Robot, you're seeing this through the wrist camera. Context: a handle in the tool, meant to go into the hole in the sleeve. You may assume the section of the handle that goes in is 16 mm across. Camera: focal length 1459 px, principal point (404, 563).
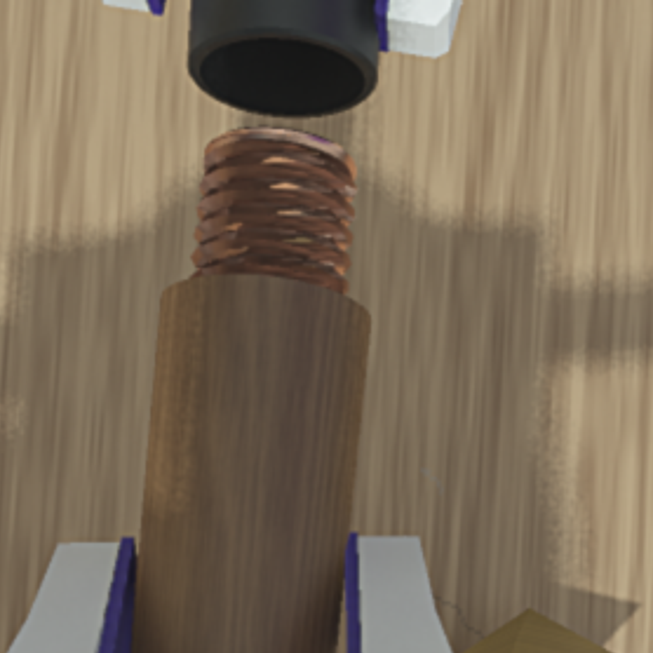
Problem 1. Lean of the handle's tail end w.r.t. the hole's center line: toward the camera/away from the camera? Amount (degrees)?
toward, 1 deg
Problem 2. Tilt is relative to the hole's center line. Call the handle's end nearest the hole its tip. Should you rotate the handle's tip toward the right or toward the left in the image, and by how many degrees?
Toward the left, 3°
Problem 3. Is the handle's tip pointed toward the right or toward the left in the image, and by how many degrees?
Toward the right, 3°
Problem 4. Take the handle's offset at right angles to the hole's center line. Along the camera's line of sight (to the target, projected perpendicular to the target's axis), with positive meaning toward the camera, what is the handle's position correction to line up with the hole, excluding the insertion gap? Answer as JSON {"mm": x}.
{"mm": 2.1}
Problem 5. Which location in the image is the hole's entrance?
(282, 78)
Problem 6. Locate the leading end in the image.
(281, 158)
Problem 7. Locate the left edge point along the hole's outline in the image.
(199, 71)
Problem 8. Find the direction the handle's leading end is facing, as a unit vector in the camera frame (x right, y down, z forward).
[0.08, -0.99, 0.15]
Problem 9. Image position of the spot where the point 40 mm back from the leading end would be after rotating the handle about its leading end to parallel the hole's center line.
(262, 551)
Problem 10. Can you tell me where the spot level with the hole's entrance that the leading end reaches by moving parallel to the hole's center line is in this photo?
(284, 88)
